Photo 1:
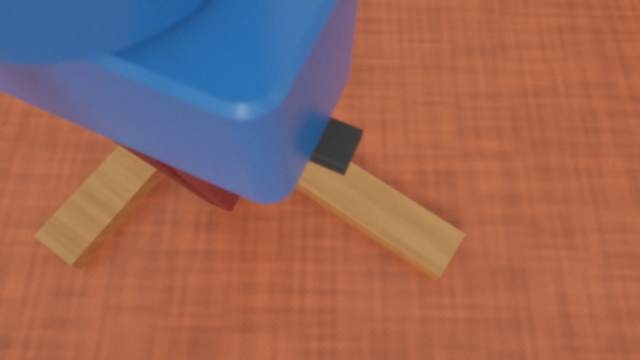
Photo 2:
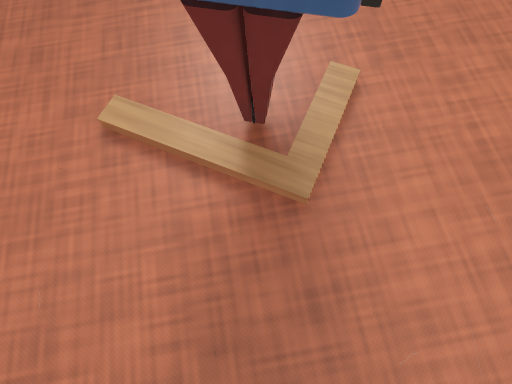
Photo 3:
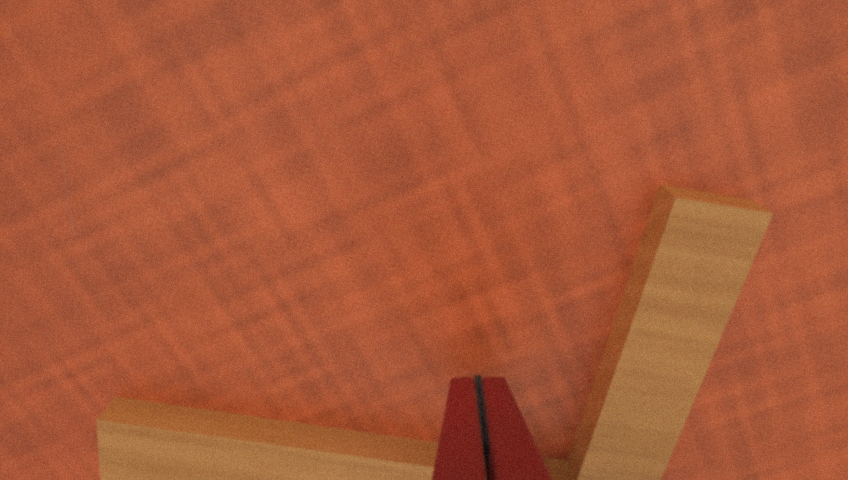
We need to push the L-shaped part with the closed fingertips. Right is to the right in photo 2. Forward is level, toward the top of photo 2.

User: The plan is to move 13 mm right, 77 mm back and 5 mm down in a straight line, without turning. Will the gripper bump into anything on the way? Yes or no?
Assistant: Yes
